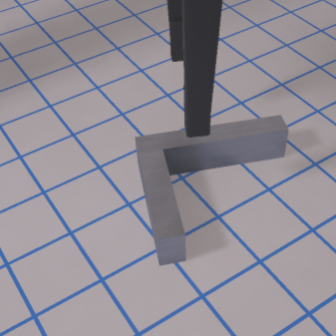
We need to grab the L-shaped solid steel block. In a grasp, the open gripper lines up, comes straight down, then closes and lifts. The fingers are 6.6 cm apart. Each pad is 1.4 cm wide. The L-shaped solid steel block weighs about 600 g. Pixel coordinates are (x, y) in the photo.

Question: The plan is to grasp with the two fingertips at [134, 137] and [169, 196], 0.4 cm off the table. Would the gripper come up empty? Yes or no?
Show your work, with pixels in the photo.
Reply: Way in: a finger hits the L-shaped solid steel block at [169, 174].
Answer: Yes
